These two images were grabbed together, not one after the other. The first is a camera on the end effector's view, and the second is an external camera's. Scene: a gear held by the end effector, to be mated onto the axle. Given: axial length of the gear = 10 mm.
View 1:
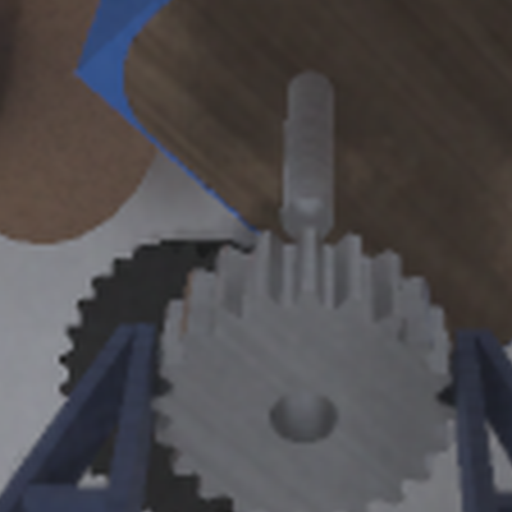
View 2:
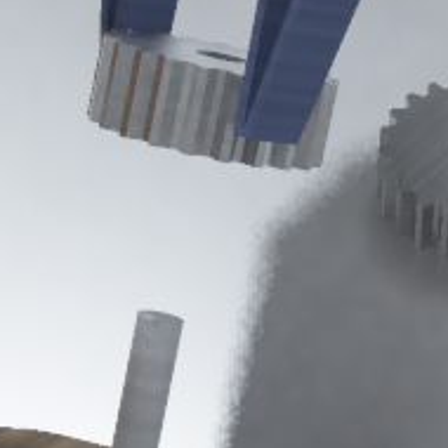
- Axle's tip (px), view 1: (307, 220)
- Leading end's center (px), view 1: (305, 350)
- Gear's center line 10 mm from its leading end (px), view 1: (303, 415)
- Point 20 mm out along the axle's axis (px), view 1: (305, 325)
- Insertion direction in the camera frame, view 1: [-0.01, -0.63, 0.78]
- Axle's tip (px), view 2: (160, 316)
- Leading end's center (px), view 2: (204, 140)
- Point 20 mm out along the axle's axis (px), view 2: (191, 158)
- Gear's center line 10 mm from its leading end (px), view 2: (221, 59)
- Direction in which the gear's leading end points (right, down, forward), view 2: [-0.21, 0.95, 0.22]
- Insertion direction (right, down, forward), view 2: [-0.21, 0.95, 0.22]
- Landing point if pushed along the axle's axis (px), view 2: (169, 317)
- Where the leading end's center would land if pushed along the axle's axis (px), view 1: (307, 230)

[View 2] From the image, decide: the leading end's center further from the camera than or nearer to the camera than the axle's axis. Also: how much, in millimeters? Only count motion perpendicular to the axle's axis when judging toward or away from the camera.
Further, 0.8 mm

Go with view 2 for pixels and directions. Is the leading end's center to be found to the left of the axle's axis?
No

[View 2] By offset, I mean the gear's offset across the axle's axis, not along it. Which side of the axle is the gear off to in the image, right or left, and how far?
Right, 1.1 mm
